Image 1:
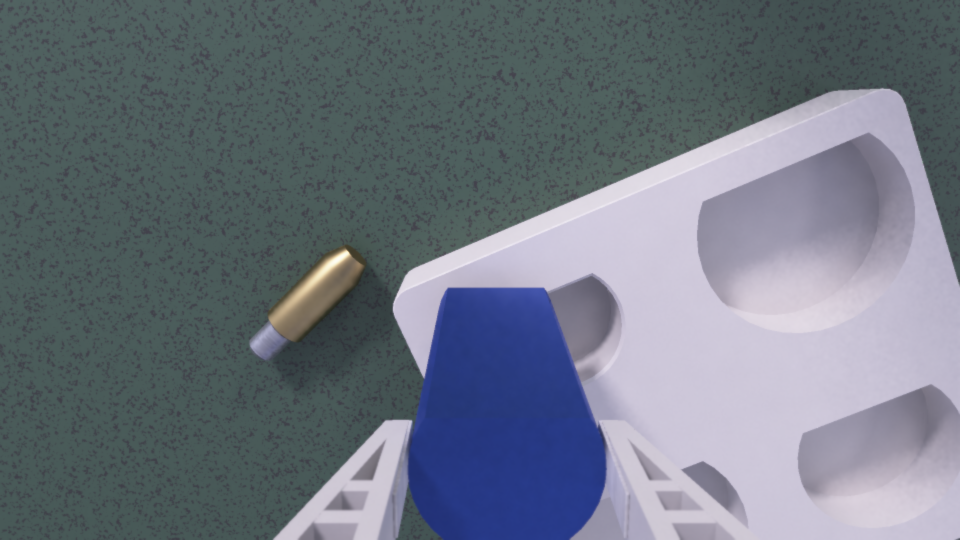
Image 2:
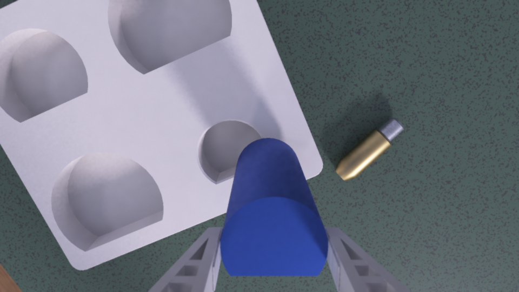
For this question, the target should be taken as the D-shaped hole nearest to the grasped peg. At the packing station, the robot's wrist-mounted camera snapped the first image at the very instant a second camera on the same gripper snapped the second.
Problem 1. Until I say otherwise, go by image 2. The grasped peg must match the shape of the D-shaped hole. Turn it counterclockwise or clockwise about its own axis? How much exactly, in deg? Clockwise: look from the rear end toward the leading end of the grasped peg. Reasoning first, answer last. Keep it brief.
Across its leading end, its midline runs from [236, 168] to [299, 168]
Matched to the D-shaped hole, that would run from [239, 180] to [297, 156]
So it's rolled about 23° clockwise
Final answer: Counterclockwise, 23°

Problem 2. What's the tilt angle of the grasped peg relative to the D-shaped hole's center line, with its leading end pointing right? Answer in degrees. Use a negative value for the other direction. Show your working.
Leading end at [268, 168]
50 mm back along its center line: [270, 199]
If it were straight, that would be at [270, 199]
The difference has a component of 0.0 px right
At about 2.29 px/mm, that's 0.0 / 2.29 = 0.0 mm
Its rear end leans asin(0.0 / 50) = 0° that way
Final answer: 0

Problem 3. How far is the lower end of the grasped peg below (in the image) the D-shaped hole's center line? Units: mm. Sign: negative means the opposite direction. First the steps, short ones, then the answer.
Leading end at [268, 168], D-shaped hole at [231, 154]
Gap along the axis ≈ 9.5 mm
Pushed straight in, it lands at [267, 164]
Its miss has a component of 10.0 px down in the image
Scale that way ≈ 1.66 px/mm
Offset = 10.0 / 1.66 = 6.0 mm
Final answer: +6.0
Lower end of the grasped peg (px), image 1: [495, 319]
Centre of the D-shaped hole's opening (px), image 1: [560, 329]
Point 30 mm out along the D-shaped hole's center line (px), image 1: [572, 361]
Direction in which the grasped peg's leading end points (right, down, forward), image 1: [0.00, -0.22, 0.98]
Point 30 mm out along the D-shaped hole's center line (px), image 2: [227, 168]
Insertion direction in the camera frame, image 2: [0.00, -0.22, 0.98]
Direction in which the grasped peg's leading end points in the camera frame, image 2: [0.00, -0.22, 0.98]
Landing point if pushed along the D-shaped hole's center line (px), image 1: [495, 311]
